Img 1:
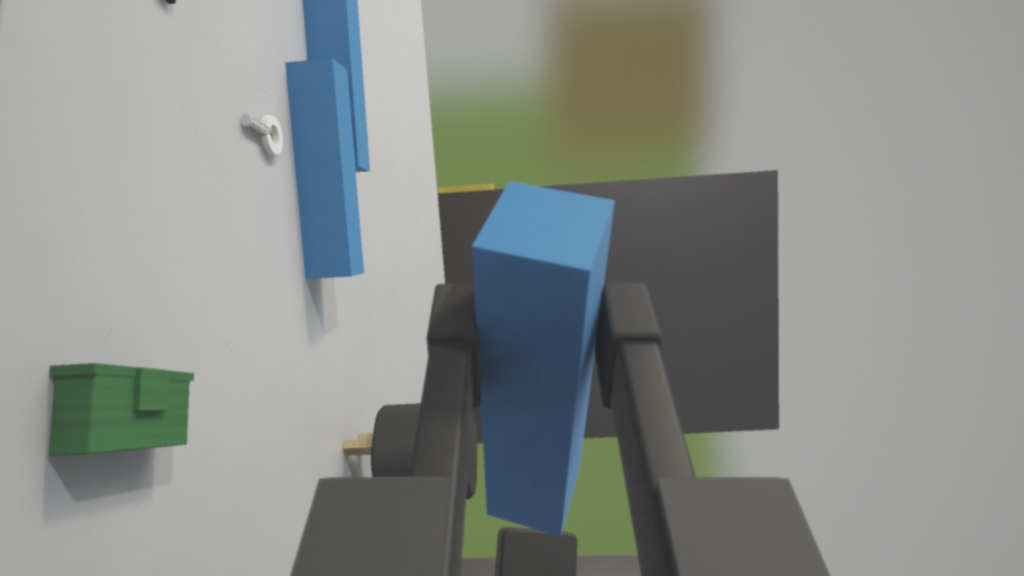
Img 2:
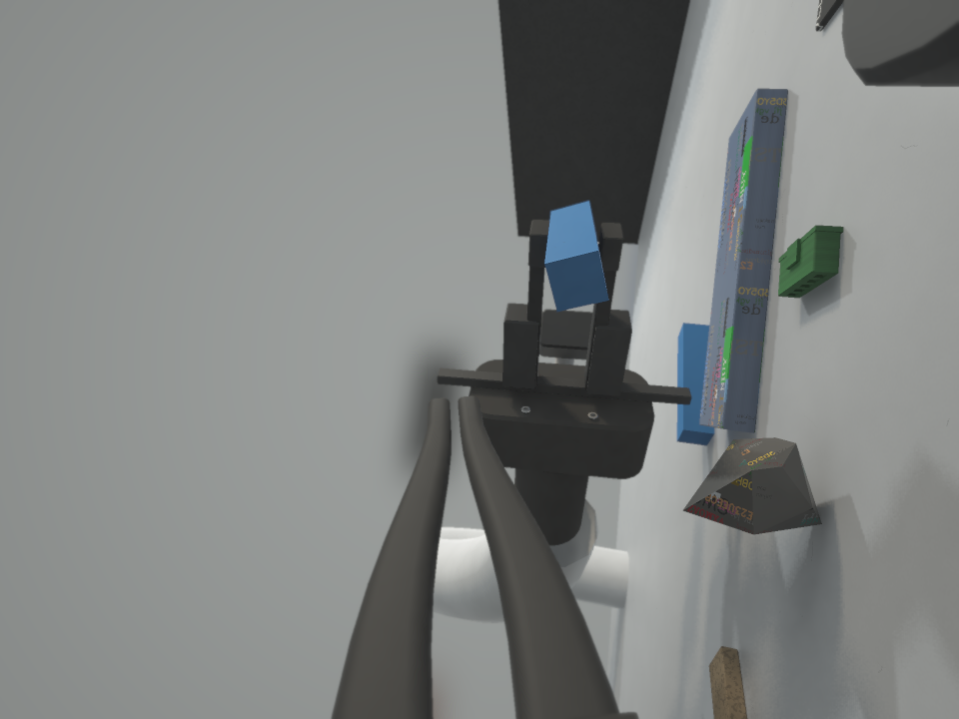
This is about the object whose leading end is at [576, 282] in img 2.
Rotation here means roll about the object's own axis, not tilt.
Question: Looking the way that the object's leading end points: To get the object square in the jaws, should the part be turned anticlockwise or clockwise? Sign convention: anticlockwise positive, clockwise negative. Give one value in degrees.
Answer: 18

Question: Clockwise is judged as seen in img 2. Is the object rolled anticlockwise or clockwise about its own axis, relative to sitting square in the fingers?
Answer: anticlockwise

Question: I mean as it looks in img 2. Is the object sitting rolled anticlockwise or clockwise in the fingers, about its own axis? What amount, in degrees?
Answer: anticlockwise, 18°

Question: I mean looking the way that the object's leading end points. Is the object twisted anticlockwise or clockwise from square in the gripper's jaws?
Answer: clockwise
